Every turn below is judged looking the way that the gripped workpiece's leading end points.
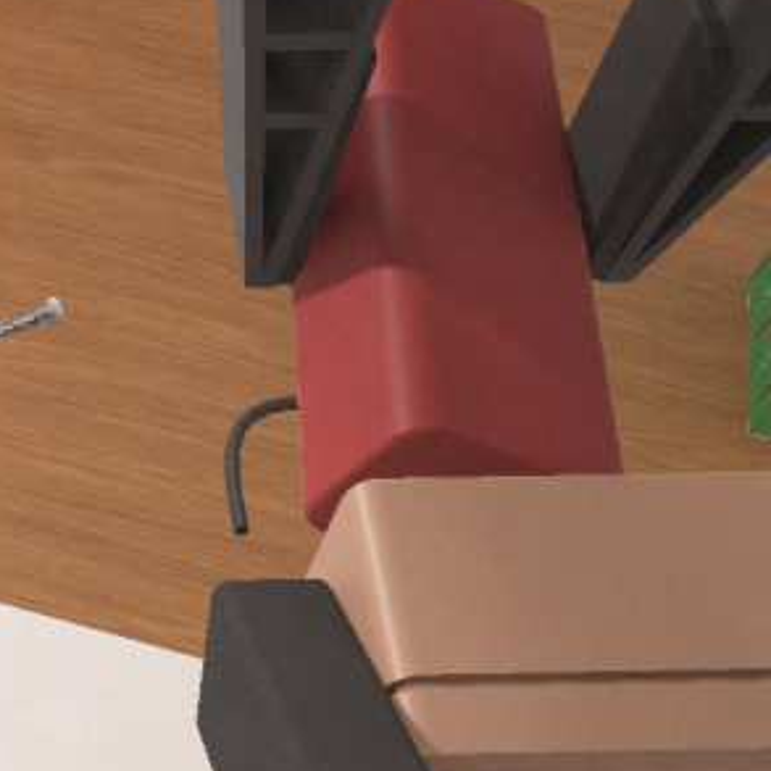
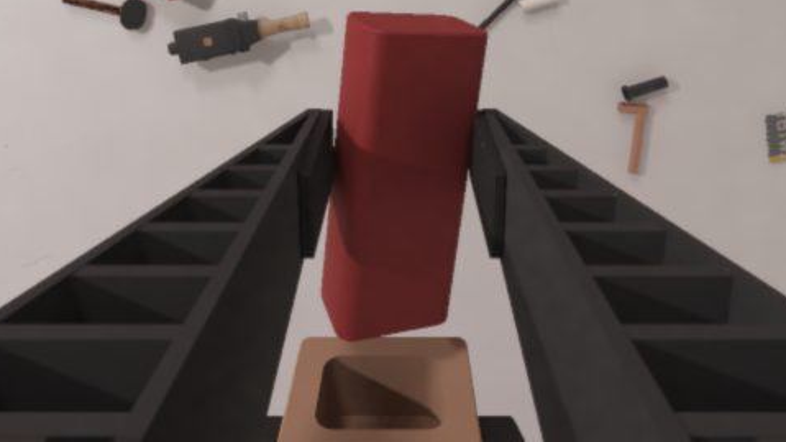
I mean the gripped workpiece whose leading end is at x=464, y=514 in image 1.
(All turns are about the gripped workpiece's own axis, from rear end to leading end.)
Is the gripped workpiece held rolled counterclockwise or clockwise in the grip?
counterclockwise
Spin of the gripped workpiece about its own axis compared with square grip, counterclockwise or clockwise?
counterclockwise
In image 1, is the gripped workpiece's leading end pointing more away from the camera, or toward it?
toward
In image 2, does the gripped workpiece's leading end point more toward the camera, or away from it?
away
